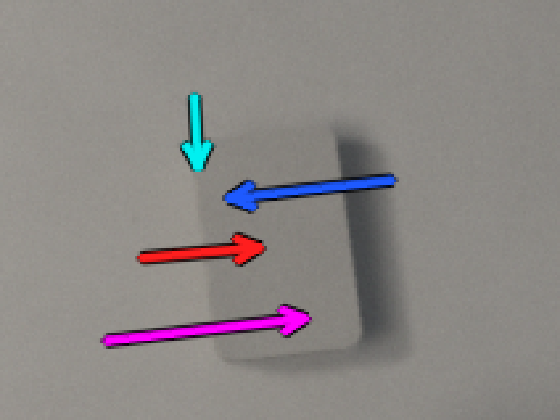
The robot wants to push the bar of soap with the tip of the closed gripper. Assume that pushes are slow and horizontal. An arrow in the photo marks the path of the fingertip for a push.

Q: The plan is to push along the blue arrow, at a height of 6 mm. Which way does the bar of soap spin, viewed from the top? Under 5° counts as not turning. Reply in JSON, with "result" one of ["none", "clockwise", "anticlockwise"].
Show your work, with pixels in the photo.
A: The push goes from [391, 180] to [230, 198].
In the photo, it goes mostly left.
The center of mass is at [274, 245].
The push's line passes above the center of mass.
Pushing left, above the center of mass, turns it counterclockwise.
Answer: {"result": "anticlockwise"}
